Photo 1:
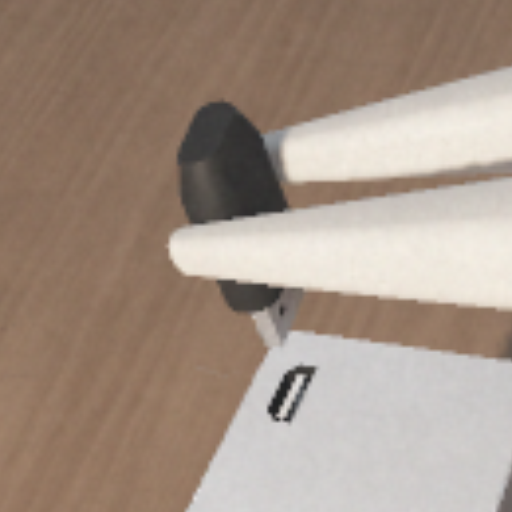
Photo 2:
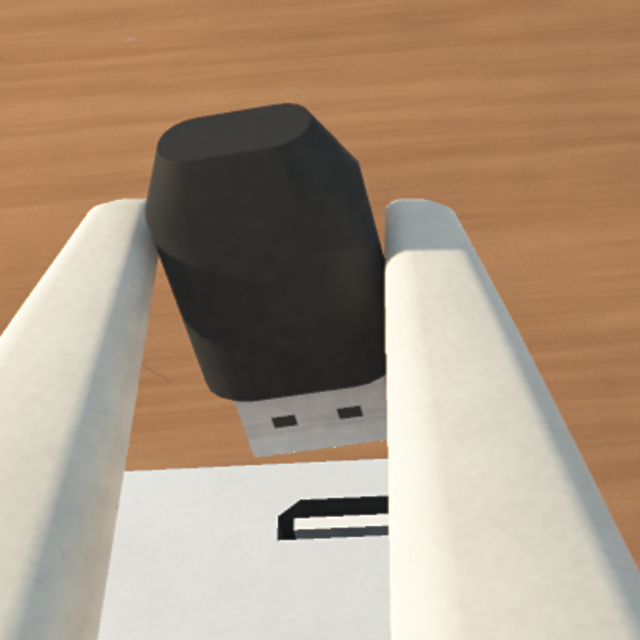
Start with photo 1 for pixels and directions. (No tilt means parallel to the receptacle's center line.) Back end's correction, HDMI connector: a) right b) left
a

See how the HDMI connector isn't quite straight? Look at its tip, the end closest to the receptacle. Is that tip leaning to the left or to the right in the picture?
Right

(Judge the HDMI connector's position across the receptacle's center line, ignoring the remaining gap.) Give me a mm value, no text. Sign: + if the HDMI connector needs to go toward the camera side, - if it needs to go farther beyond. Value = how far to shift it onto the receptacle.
-0.6

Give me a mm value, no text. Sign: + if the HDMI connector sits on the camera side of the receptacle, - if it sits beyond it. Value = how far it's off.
0.6

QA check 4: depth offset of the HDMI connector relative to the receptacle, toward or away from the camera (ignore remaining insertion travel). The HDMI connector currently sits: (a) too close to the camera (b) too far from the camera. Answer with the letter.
a

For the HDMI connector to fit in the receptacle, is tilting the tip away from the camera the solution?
No

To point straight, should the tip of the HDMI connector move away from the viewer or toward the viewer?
toward

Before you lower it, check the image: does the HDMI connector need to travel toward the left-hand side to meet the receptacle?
Yes

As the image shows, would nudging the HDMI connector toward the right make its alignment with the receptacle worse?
Yes

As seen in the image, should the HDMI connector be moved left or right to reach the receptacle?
Left
